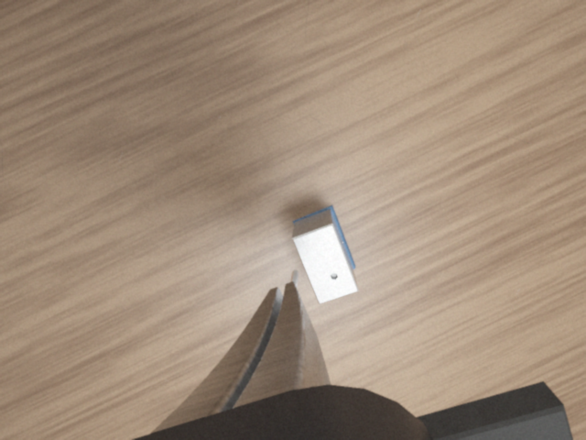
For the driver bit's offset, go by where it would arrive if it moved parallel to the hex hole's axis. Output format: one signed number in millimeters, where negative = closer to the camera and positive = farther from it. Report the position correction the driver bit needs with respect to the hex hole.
2.6
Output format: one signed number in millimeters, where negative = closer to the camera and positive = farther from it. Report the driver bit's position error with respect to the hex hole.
-2.6
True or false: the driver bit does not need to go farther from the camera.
False
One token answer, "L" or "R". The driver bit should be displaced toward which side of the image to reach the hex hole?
R
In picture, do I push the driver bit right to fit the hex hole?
Yes
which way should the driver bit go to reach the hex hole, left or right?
right
